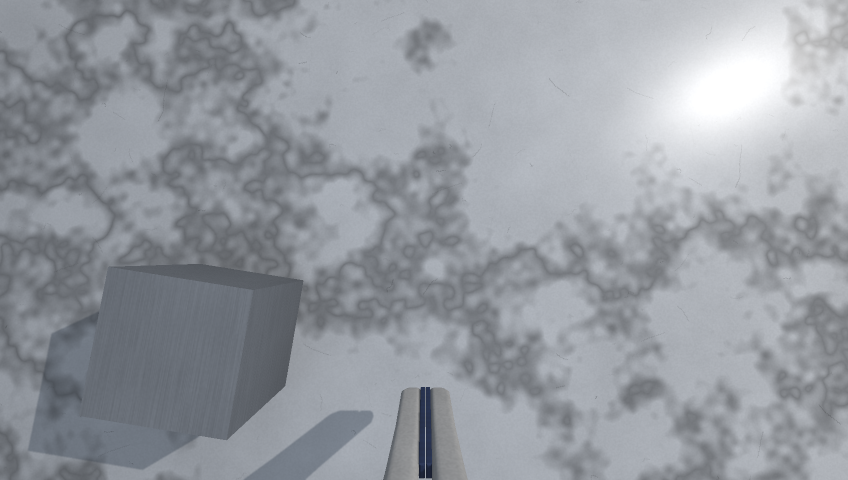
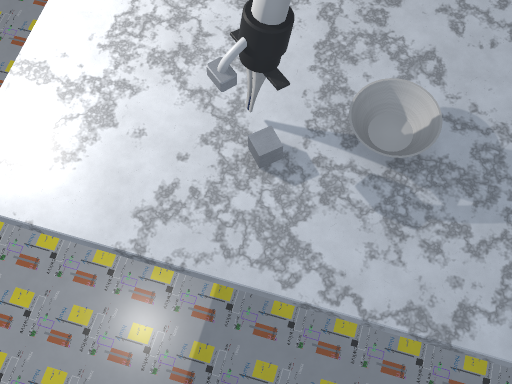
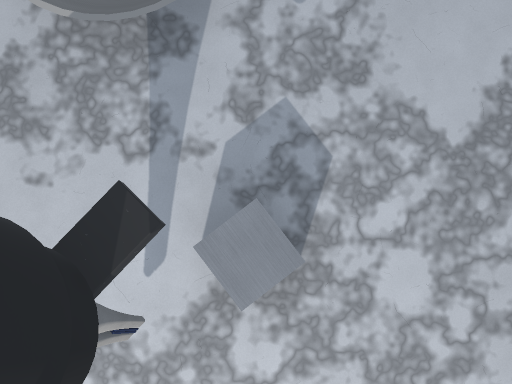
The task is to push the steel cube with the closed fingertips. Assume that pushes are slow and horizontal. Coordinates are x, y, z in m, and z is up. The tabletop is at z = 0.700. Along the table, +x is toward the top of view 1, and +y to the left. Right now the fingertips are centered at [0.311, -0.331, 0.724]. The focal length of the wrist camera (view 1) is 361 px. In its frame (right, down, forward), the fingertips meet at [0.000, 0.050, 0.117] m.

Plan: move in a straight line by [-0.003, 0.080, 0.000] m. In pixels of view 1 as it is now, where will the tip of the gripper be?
[181, 402]

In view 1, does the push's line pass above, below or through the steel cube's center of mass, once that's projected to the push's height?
Below it

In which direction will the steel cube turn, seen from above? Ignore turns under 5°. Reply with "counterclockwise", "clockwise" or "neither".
clockwise
